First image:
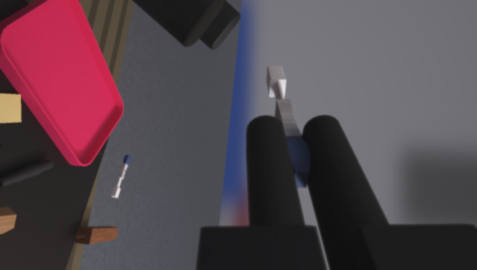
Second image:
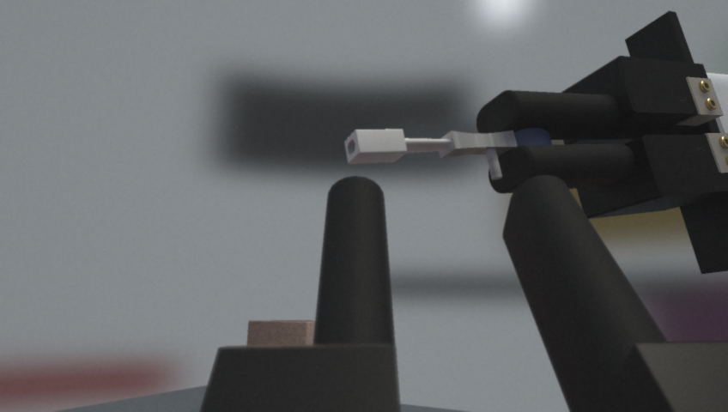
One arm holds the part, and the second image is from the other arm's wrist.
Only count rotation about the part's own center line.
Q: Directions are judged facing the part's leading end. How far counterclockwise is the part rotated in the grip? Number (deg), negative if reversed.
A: 0
